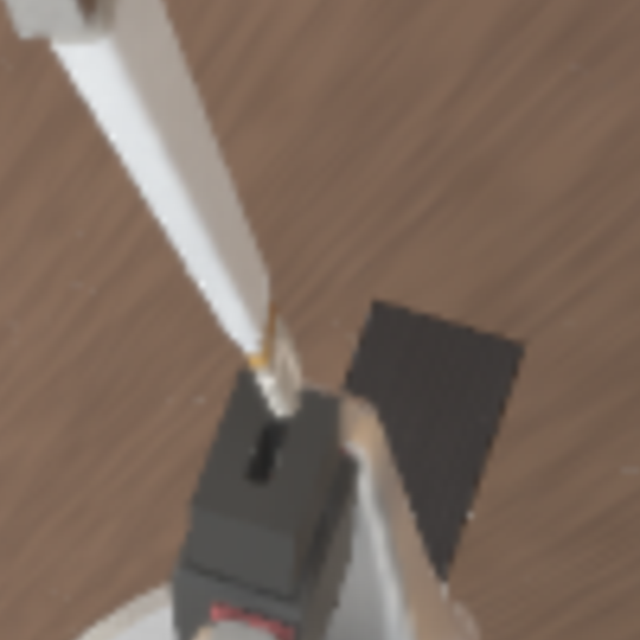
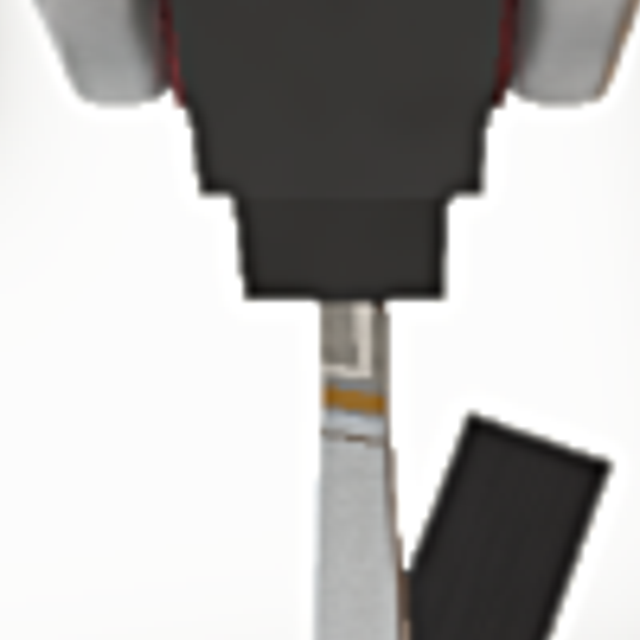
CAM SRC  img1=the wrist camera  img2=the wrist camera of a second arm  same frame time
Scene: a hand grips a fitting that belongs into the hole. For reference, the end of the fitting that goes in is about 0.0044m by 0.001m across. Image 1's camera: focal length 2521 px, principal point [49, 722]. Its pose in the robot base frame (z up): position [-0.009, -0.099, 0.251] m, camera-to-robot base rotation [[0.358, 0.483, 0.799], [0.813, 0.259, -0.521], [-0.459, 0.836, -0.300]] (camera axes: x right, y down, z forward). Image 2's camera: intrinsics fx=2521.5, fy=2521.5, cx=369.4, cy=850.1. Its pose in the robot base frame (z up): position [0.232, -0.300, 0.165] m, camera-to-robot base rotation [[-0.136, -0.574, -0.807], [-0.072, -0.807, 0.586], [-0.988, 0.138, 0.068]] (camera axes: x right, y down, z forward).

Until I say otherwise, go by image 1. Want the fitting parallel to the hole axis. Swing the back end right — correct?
Yes
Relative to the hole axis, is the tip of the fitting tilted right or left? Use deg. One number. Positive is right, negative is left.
14
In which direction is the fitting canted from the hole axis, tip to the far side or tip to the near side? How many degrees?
Near side, 5 deg
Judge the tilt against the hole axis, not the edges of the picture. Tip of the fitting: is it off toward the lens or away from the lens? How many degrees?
Toward the lens, 5°
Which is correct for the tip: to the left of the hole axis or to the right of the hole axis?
Right
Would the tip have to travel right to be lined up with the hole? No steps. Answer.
No
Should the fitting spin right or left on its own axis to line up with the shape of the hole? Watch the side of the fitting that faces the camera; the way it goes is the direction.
Left
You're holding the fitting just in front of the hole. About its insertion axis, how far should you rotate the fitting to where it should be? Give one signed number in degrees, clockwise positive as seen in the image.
+11°
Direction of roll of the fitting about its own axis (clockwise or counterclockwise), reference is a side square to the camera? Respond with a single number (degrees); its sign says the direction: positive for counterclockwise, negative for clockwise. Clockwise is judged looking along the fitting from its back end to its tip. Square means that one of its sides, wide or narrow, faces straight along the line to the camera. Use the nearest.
-31
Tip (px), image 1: [292, 396]
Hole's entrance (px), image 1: [266, 451]
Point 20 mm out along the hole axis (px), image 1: [268, 339]
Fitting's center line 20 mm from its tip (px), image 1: [221, 249]
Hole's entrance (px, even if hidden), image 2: [343, 237]
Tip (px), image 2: [352, 297]
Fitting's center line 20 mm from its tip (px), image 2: [356, 496]
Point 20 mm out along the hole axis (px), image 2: [347, 387]
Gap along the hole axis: 11 mm
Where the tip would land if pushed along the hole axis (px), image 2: [351, 209]
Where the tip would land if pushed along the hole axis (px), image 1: [290, 453]
